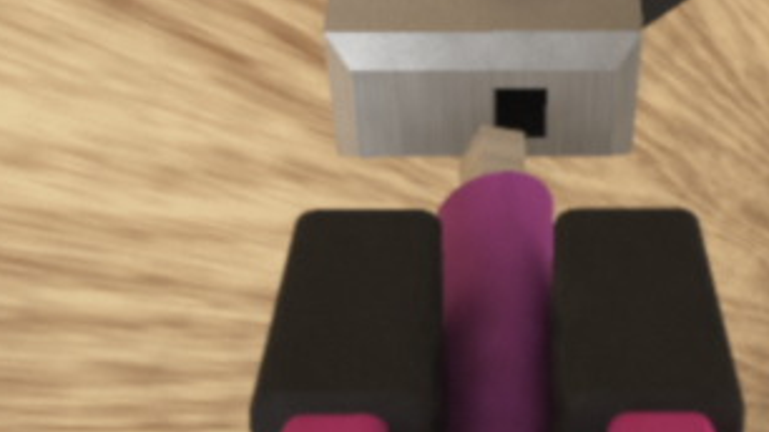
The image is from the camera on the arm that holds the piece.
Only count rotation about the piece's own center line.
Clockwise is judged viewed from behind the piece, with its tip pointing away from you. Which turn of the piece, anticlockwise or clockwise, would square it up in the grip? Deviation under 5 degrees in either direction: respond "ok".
anticlockwise
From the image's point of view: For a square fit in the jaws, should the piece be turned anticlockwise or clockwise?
anticlockwise
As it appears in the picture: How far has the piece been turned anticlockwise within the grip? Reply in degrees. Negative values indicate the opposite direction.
-18.3
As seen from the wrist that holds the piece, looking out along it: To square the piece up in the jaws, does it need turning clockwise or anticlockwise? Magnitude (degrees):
anticlockwise, 18.3 degrees
